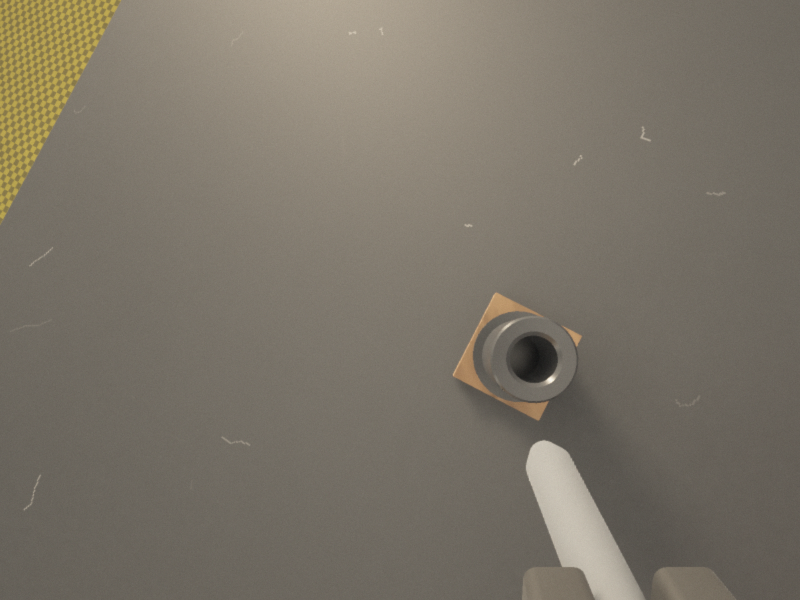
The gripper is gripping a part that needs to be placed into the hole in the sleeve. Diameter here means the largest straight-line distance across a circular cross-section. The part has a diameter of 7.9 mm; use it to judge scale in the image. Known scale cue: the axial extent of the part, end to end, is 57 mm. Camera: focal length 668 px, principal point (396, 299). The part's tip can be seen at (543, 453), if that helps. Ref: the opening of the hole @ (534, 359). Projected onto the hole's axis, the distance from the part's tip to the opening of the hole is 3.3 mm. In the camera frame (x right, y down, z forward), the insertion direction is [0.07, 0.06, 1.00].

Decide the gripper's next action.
Swing the part's rear end 4° left and 18° up in the image, pivoting on its tip. Shift the part 0.9 mm left and 16.4 mm up in the image. Then guide it straight in.

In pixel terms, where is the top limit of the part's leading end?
(544, 440)

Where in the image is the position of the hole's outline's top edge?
(534, 335)

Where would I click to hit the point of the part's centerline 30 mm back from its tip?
(591, 560)

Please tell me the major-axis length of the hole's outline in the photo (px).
49 px

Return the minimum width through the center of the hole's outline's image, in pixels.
47 px

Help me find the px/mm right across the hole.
5.5

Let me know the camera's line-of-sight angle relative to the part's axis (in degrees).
30°

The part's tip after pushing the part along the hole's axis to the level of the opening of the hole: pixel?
(540, 450)

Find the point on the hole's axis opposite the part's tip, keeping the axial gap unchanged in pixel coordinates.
(536, 359)

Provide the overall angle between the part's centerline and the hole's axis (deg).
19°
